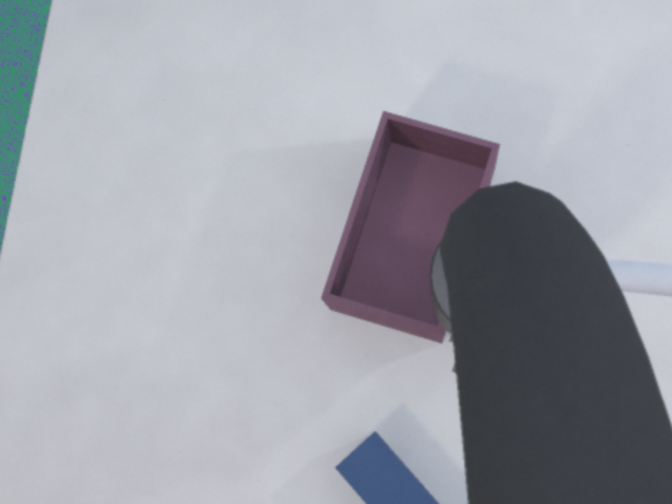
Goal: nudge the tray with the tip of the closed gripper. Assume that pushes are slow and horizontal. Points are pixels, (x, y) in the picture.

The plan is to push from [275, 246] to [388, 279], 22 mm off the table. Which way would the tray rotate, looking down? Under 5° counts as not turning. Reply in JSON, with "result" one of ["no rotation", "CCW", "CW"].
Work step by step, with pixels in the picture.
In the picture, it goes mostly right.
The center of mass is at [413, 231].
The push's line passes below the center of mass.
Pushing right, below the center of mass, turns it counterclockwise.
Answer: {"result": "CCW"}
